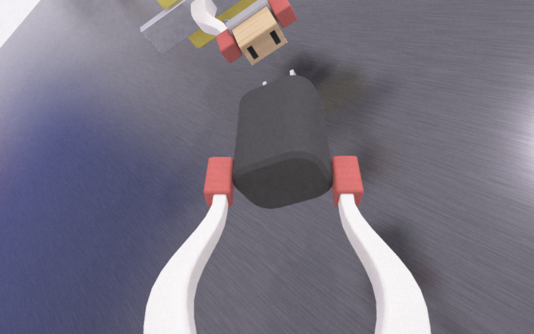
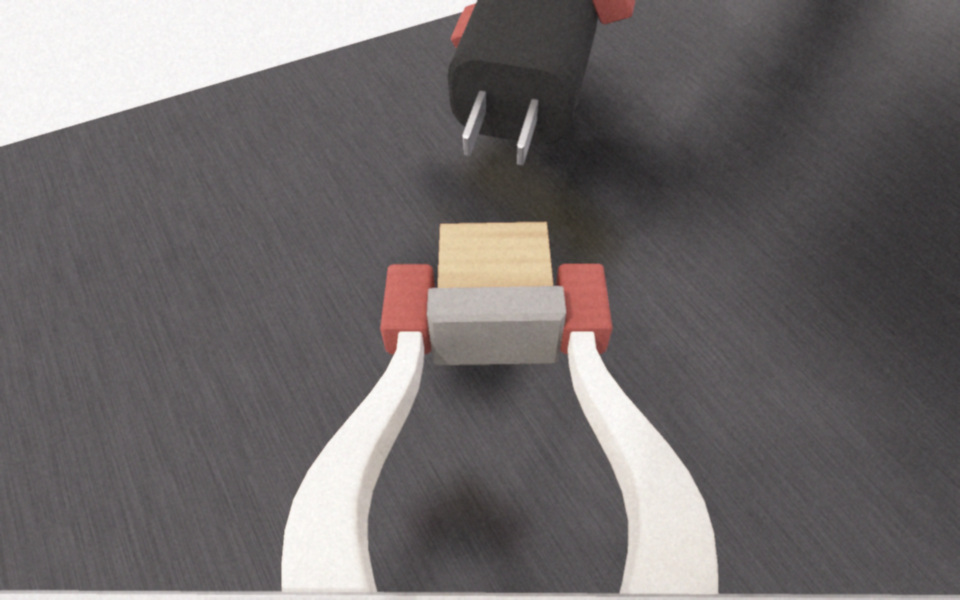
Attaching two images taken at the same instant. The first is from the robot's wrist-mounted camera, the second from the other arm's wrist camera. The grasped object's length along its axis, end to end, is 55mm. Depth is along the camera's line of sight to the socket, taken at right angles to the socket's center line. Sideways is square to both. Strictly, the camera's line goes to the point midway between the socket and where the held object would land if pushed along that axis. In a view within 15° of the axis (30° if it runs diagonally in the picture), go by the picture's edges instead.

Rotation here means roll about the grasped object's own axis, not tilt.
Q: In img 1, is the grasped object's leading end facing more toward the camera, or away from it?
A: Away
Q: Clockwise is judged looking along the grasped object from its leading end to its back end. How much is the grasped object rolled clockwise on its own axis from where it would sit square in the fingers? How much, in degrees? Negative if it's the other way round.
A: 26.2
